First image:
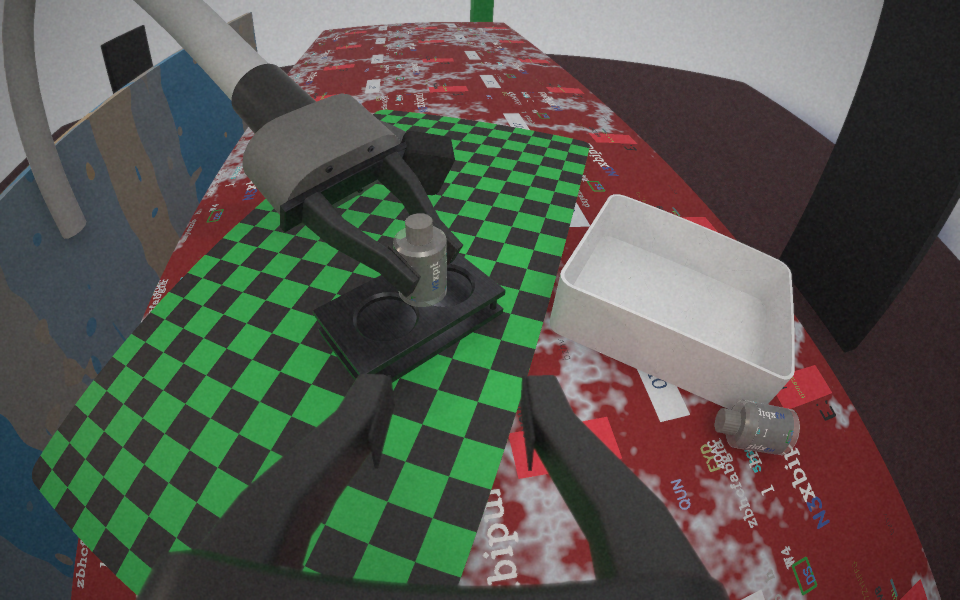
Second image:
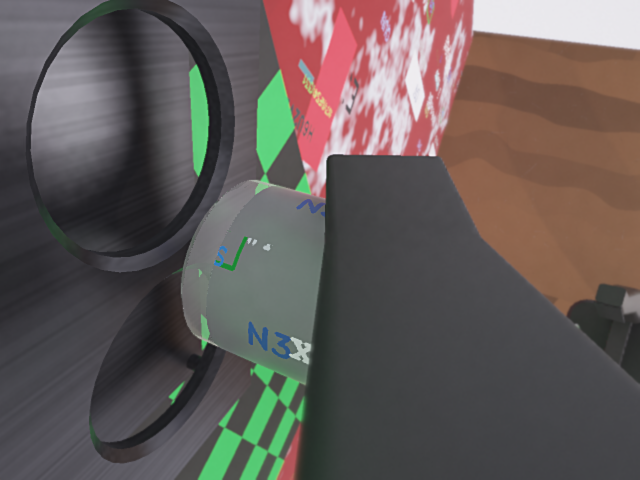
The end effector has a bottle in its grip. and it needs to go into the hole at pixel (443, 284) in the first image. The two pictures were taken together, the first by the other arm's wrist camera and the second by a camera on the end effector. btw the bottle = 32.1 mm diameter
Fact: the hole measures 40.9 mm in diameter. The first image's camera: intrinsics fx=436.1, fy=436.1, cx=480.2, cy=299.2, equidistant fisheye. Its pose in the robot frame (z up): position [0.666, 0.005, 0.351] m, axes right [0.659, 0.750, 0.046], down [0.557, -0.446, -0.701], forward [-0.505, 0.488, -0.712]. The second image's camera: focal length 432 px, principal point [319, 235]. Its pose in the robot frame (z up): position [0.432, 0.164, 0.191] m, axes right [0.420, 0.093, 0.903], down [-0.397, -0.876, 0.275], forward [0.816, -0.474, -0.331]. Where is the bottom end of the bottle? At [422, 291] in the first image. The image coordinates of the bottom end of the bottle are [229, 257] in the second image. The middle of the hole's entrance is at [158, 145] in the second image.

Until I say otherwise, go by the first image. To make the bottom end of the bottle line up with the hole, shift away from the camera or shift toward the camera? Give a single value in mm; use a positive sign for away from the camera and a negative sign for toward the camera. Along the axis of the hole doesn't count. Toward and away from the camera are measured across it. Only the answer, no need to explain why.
17.3

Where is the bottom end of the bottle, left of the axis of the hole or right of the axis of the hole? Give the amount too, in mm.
left, 14.4 mm

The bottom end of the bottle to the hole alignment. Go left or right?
right
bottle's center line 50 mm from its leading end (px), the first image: [419, 230]
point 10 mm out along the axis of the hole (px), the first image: [443, 273]
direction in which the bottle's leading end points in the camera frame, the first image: [-0.05, 0.70, 0.71]
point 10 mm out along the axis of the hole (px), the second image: [206, 158]
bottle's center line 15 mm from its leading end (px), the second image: [297, 281]
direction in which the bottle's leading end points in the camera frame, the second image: [-0.90, -0.27, 0.33]
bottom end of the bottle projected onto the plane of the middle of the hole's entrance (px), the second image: [187, 243]
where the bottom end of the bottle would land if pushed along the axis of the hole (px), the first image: [423, 302]

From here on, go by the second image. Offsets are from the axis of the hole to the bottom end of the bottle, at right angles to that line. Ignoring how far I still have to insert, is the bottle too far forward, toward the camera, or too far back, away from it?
It's too far back.

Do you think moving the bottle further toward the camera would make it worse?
No
